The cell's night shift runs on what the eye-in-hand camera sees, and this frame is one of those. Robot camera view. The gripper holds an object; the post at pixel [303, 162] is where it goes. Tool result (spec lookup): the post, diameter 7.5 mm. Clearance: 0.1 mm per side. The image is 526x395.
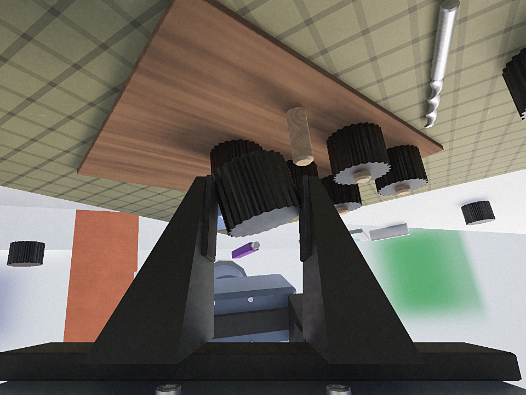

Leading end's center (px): (248, 170)
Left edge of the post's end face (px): (296, 163)
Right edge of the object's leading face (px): (281, 159)
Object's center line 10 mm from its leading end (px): (257, 197)
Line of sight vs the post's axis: 66 degrees
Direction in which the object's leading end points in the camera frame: [-0.32, -0.90, 0.30]
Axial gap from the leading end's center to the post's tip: 4.0 mm
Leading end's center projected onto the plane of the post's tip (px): (247, 159)

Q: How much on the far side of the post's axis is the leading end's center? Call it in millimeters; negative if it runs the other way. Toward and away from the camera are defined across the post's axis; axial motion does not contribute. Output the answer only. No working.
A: -8.7

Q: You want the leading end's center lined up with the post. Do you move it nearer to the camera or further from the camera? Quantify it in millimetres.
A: 8.7 mm further

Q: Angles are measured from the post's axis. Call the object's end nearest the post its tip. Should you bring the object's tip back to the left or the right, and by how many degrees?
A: The right, 13°

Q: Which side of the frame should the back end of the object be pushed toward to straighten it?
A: Left

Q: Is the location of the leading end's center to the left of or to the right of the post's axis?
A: Left

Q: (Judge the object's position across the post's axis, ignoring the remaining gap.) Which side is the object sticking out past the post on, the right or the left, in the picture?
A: left
